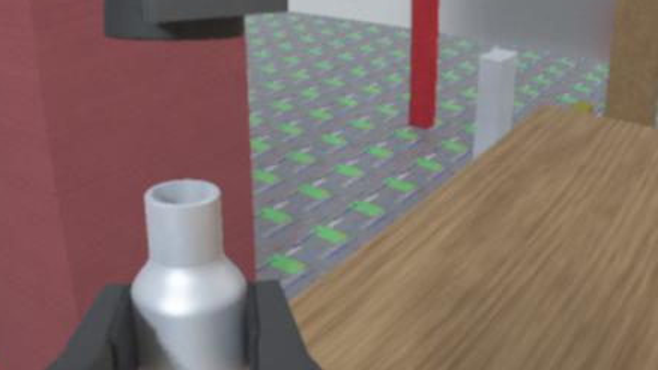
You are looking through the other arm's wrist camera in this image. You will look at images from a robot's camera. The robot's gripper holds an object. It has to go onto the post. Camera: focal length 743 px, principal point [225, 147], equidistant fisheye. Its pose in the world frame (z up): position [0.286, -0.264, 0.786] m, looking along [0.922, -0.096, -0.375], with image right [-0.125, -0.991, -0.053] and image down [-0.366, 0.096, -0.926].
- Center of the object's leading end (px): [174, 35]
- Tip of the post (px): [182, 192]
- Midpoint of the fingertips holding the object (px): [190, 4]
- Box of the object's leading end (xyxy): [103, 30, 244, 41]
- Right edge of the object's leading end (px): [244, 35]
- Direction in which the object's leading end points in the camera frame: [-0.01, 0.97, 0.23]
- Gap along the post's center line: 25.8 mm
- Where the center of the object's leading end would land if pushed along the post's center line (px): [187, 243]
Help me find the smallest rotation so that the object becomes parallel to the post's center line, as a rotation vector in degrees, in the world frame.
[-4, -4, 0]
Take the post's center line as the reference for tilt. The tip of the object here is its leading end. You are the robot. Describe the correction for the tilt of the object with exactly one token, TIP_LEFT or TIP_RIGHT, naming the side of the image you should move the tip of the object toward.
TIP_RIGHT
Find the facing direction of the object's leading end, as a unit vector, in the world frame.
[-0.15, 0.08, -0.99]
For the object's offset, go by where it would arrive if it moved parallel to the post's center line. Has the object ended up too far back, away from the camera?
No
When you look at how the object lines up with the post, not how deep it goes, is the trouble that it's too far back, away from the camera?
No
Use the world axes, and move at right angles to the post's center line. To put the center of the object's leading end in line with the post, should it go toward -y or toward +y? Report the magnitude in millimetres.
0.6 mm -y
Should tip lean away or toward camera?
away
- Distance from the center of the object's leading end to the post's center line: 18.2 mm
